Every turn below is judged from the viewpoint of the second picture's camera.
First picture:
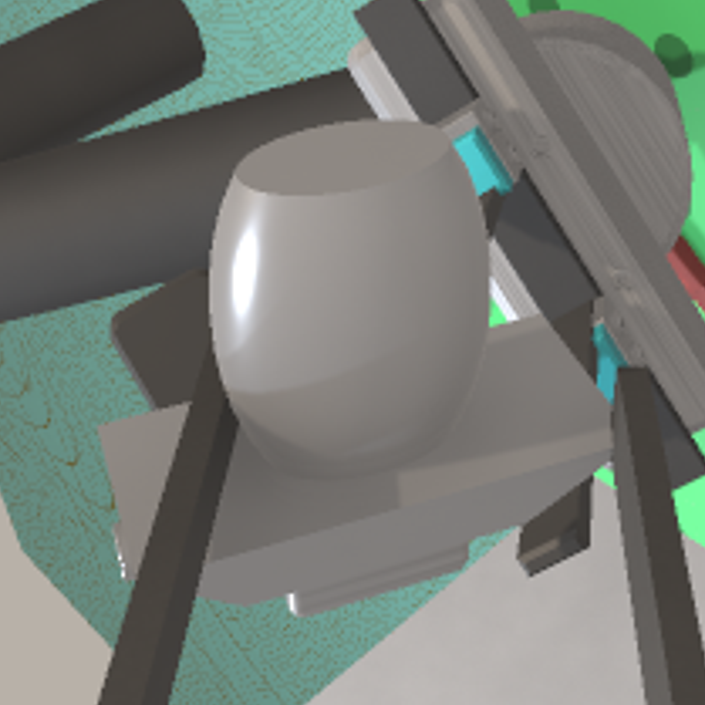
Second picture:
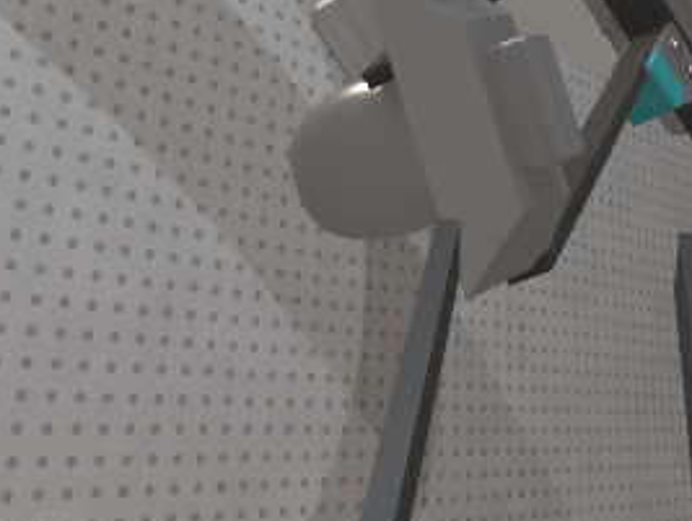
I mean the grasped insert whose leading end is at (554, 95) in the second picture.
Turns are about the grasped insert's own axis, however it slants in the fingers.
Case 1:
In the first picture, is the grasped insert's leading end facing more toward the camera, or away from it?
away
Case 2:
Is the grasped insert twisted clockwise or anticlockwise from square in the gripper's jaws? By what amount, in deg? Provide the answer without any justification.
22.6 degrees clockwise
